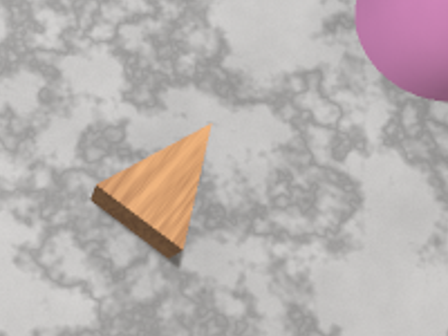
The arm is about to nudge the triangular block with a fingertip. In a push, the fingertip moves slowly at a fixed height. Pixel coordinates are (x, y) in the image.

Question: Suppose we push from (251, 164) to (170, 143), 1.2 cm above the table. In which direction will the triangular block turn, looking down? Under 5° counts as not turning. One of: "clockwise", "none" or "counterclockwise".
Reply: counterclockwise

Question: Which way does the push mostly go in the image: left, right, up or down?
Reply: left
